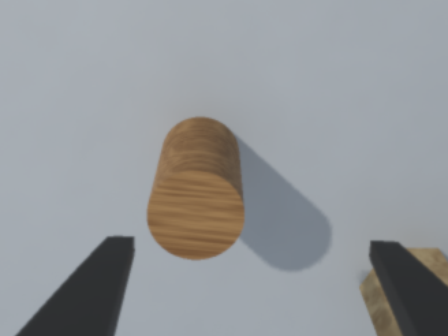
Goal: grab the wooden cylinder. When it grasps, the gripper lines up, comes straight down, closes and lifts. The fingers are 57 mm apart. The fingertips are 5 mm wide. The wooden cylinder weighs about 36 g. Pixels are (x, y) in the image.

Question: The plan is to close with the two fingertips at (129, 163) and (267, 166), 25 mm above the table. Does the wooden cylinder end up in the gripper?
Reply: Yes
